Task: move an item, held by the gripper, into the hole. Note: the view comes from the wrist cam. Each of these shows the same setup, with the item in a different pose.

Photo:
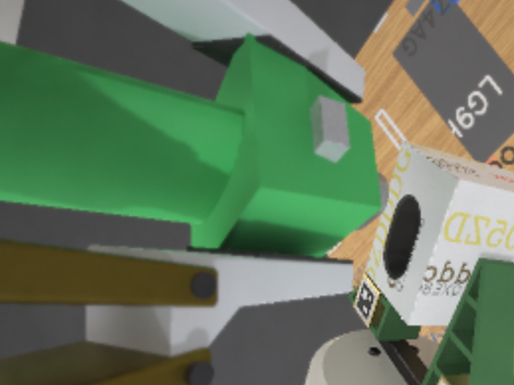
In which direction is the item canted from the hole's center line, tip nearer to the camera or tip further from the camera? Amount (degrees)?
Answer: further, 2°

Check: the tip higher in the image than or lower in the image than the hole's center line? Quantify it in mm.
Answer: higher, 8.8 mm

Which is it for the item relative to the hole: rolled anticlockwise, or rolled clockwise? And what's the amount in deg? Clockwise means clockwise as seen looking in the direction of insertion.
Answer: clockwise, 43°

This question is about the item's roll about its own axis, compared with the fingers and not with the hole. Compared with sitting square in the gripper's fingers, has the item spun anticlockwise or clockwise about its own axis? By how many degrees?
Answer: anticlockwise, 21°

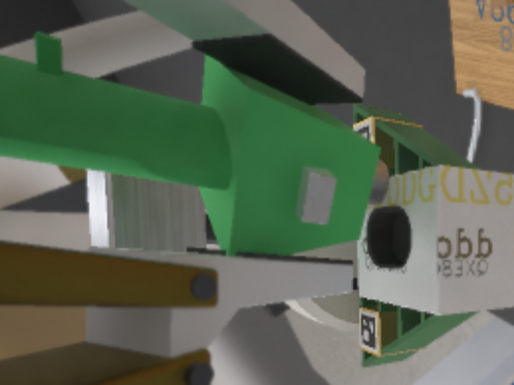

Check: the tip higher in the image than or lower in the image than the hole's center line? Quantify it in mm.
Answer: higher, 16.2 mm

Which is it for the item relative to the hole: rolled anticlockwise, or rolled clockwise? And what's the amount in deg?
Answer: clockwise, 23°

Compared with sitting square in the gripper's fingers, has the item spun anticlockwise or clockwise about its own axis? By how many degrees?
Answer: clockwise, 23°

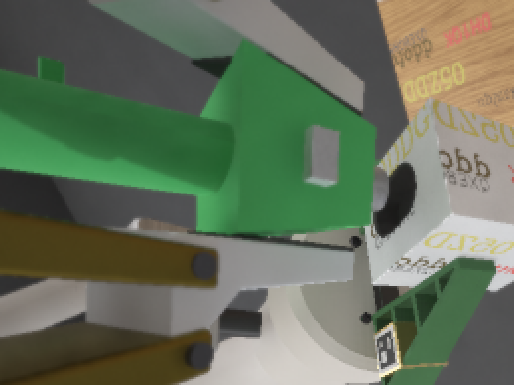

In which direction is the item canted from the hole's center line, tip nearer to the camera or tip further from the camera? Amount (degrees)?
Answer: 0°

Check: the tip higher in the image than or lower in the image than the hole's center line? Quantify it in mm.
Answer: higher, 1.4 mm

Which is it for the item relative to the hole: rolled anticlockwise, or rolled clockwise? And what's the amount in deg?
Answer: clockwise, 24°

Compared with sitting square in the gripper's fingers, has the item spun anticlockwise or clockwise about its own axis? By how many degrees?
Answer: anticlockwise, 2°

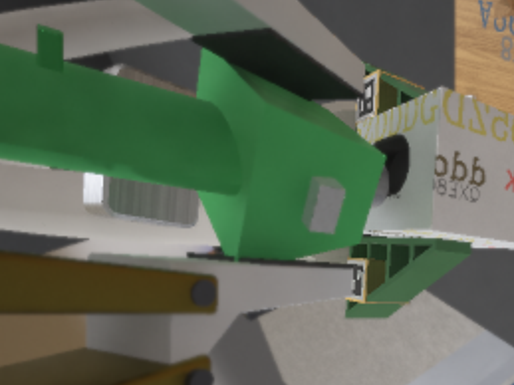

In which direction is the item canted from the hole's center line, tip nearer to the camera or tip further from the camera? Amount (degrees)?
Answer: further, 2°

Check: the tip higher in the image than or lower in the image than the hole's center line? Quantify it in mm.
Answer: lower, 4.1 mm

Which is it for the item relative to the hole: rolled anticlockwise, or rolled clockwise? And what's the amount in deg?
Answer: clockwise, 27°

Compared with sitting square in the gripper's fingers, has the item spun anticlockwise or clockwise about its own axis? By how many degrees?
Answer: clockwise, 27°

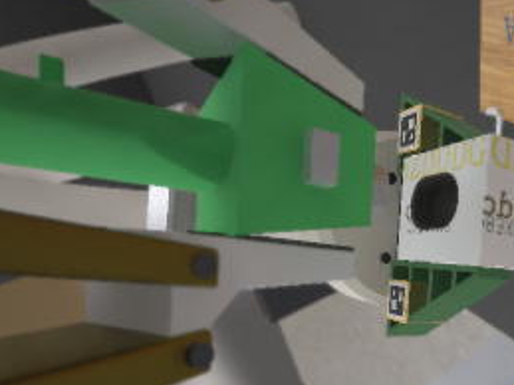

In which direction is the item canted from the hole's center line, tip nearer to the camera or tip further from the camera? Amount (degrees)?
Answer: 0°

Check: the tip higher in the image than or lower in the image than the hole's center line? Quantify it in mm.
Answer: 0.0 mm

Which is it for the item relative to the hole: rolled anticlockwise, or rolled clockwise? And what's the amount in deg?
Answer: 0°

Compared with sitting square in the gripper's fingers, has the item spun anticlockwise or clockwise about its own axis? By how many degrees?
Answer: 0°

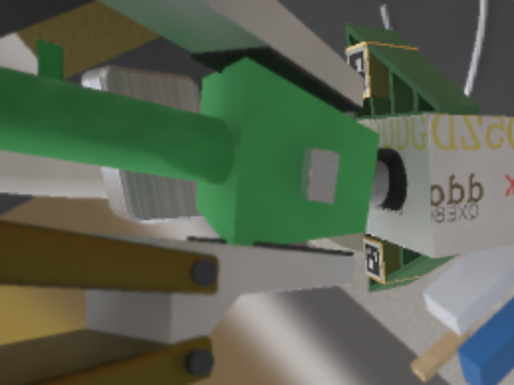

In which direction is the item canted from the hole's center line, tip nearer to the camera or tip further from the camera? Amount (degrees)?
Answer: further, 1°

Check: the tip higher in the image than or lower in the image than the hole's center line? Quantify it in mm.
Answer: lower, 0.7 mm

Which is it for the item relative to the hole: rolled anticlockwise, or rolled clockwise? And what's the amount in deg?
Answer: clockwise, 2°

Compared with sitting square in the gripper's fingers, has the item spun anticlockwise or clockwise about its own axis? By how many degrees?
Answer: clockwise, 12°

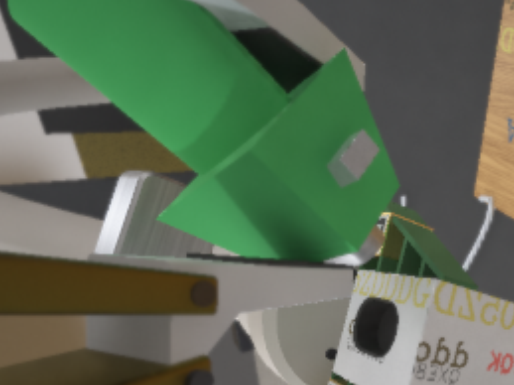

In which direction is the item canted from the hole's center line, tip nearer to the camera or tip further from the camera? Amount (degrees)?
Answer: further, 1°

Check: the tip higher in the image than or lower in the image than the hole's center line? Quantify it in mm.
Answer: higher, 19.7 mm

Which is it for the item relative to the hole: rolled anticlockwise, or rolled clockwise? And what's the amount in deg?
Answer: anticlockwise, 15°

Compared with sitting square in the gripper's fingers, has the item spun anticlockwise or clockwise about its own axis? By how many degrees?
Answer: anticlockwise, 14°

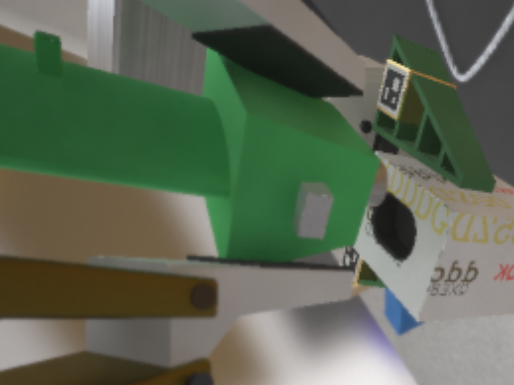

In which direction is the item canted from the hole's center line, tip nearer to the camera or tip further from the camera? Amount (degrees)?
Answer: nearer, 4°

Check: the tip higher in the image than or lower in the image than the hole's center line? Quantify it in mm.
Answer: higher, 13.3 mm

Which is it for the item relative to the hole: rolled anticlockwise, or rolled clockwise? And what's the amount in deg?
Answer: clockwise, 4°

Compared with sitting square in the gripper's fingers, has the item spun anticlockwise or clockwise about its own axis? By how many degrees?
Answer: clockwise, 31°
